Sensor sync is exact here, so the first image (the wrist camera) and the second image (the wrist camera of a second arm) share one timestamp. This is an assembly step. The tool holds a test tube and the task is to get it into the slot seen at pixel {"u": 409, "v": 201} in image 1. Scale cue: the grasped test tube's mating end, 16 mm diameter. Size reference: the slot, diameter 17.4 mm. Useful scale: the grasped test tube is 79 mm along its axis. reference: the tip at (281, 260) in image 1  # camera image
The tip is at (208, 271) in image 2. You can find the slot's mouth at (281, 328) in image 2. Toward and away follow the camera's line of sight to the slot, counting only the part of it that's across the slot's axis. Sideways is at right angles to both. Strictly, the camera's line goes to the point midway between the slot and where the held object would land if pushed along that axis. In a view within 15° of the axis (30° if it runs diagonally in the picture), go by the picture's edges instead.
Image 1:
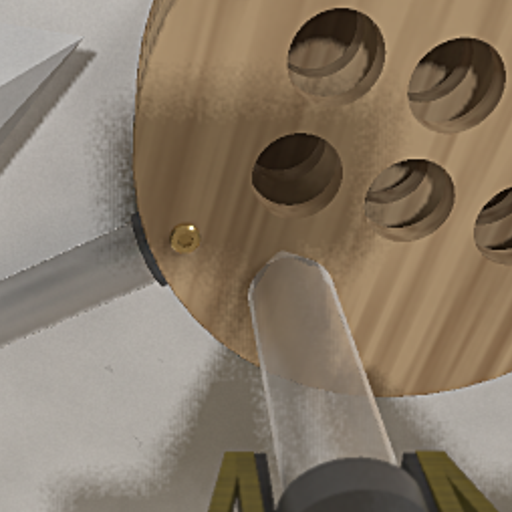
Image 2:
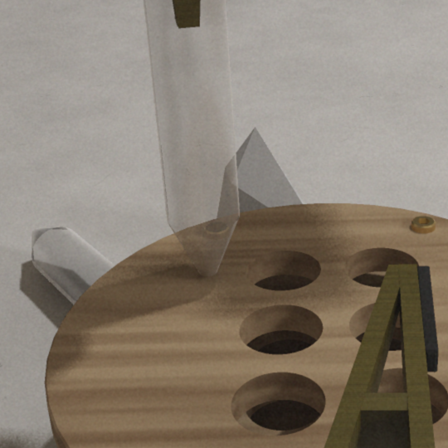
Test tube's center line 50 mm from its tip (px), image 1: (320, 407)
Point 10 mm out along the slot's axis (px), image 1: (422, 223)
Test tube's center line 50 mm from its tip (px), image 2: (190, 62)
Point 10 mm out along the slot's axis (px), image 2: (279, 287)
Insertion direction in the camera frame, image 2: [0.01, 0.91, 0.42]
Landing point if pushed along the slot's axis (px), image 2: (208, 277)
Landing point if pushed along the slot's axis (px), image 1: (281, 256)
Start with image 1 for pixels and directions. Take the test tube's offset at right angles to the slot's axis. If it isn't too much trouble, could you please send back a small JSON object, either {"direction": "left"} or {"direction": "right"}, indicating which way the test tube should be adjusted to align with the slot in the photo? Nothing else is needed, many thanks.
{"direction": "right"}
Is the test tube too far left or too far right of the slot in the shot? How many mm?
Left, 26.8 mm
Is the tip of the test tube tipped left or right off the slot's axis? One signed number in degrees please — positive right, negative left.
0
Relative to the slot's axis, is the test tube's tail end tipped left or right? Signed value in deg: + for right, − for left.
0
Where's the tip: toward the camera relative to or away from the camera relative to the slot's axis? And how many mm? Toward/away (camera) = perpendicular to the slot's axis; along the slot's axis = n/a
0.0 mm
